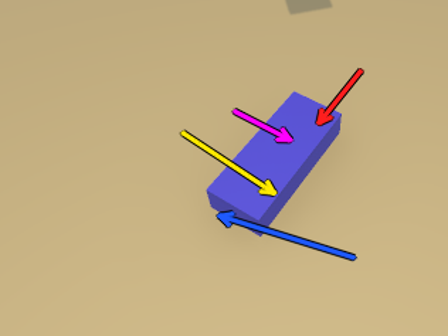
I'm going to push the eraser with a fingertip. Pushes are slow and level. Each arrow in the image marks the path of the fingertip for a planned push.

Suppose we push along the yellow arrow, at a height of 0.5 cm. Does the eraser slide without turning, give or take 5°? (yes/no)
no
